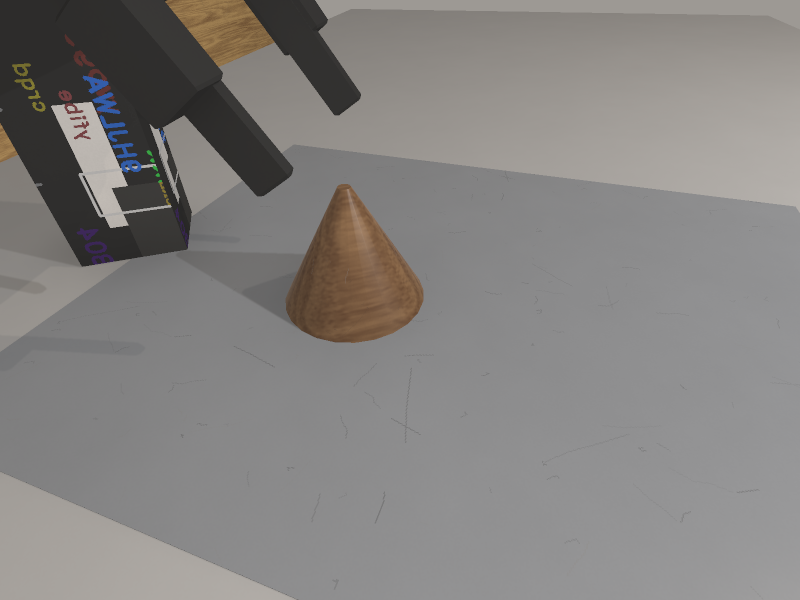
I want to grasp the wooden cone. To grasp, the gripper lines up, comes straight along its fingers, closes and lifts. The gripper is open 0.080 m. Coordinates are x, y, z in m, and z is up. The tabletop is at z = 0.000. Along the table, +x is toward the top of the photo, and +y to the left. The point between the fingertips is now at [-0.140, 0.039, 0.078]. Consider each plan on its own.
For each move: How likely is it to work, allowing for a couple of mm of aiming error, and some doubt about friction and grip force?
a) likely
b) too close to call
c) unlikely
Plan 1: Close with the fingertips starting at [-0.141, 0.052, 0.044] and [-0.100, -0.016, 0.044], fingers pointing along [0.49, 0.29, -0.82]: c
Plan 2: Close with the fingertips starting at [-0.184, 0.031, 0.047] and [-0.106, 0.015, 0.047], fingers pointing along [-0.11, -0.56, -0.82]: b
